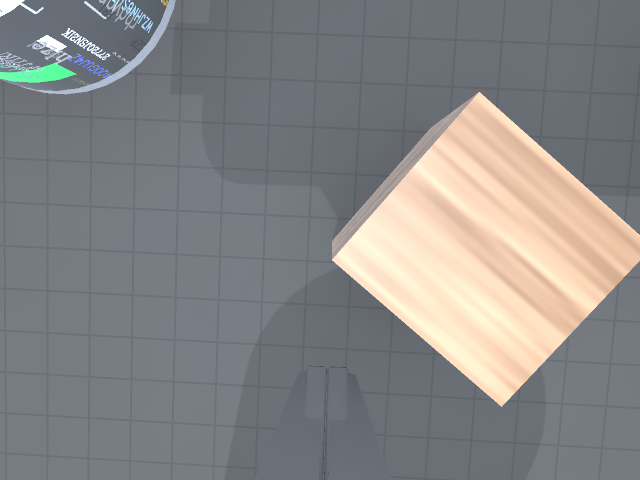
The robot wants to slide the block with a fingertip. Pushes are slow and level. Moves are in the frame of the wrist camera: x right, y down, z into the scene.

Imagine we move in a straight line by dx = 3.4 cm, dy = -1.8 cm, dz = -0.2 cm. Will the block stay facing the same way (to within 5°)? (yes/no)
no

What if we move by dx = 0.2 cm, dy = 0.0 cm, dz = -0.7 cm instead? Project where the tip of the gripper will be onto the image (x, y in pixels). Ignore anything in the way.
(336, 384)
